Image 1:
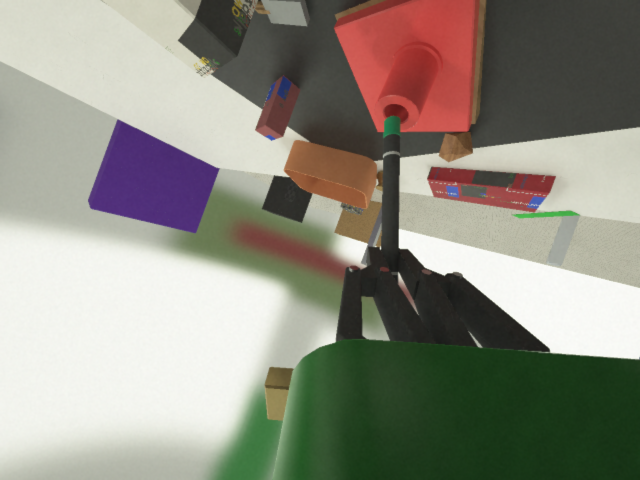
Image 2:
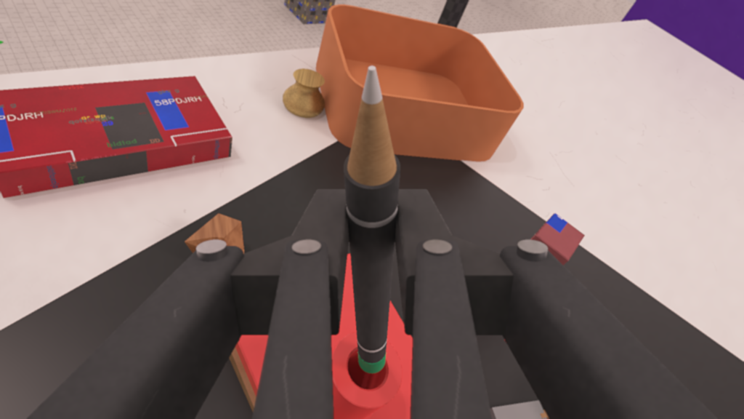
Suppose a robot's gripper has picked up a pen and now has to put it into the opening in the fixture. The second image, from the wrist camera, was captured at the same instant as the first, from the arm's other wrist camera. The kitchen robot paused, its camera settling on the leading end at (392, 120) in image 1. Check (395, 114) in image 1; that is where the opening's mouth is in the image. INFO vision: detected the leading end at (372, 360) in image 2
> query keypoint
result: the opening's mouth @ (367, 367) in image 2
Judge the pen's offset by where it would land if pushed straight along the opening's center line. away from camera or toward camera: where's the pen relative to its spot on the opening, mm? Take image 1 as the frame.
away from camera, 2 mm
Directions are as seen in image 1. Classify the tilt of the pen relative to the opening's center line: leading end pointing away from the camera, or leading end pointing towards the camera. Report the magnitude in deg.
1.1 degrees away
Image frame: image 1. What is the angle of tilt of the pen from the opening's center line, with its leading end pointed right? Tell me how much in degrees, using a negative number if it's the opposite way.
-20.3
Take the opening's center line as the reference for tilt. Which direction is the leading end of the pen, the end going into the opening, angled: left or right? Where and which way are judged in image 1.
left
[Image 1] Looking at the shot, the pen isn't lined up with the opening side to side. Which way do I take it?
Right
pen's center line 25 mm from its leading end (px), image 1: (391, 154)
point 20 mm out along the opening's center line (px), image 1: (384, 140)
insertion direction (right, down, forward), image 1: [0.40, -0.91, 0.09]
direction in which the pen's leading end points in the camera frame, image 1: [0.06, -0.99, 0.13]
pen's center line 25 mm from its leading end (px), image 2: (372, 337)
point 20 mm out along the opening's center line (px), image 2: (386, 350)
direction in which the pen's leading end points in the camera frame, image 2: [0.00, 0.59, 0.81]
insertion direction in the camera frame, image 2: [-0.35, 0.57, 0.74]
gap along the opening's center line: 3 mm
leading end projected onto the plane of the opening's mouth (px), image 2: (369, 362)
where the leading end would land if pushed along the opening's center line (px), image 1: (393, 116)
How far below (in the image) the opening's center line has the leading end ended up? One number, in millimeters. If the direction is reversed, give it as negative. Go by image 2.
-2
